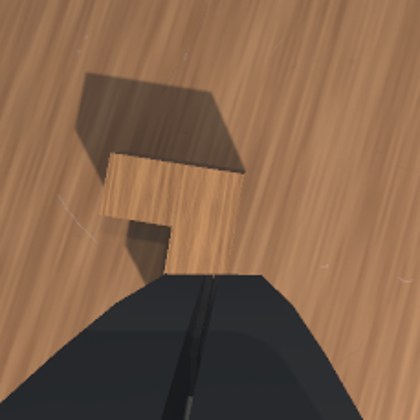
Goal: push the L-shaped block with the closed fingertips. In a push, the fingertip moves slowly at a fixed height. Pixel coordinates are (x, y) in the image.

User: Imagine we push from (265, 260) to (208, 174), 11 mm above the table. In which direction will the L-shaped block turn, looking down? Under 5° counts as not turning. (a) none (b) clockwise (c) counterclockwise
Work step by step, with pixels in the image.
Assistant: In the image, it goes mostly up.
The center of mass is at (185, 230).
The push's line passes right of the center of mass.
Pushing up, right of the center of mass, turns it counterclockwise.
Answer: c
